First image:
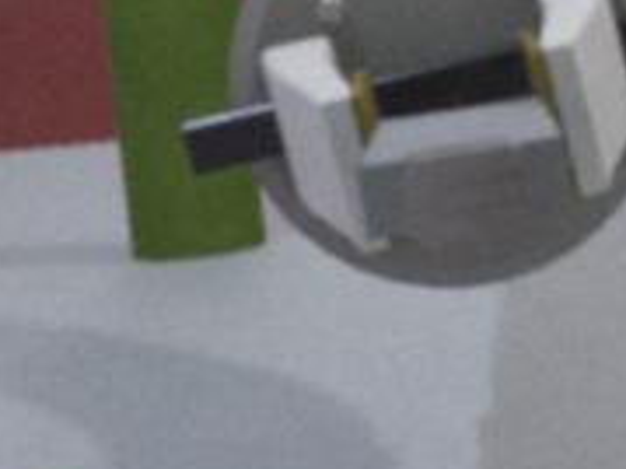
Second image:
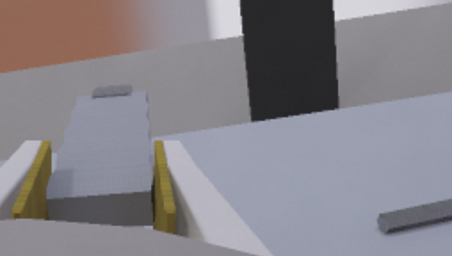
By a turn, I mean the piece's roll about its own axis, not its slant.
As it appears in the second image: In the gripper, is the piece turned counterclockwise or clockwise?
Counterclockwise

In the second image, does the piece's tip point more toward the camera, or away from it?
Away
